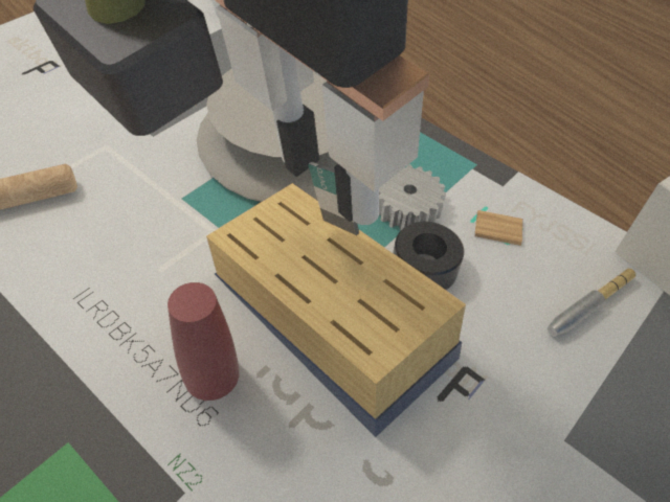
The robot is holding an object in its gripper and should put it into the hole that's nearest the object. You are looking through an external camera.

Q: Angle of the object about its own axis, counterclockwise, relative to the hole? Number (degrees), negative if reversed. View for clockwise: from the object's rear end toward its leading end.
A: 0

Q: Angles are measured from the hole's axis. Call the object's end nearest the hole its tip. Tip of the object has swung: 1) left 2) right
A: 2

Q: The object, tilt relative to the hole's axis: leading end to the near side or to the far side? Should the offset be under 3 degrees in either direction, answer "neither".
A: Near side

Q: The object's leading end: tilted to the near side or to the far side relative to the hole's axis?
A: Near side

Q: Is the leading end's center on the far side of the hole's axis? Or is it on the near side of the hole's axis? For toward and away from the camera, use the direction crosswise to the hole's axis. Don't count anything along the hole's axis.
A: Far side

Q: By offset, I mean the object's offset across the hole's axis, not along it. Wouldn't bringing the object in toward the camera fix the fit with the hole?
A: Yes
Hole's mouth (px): (344, 251)
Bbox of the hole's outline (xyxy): [326, 237, 364, 265]
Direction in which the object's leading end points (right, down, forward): [0.21, 0.79, 0.58]
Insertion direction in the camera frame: [0.04, 0.69, 0.72]
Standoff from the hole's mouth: 14.4 mm
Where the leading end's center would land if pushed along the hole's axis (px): (342, 248)
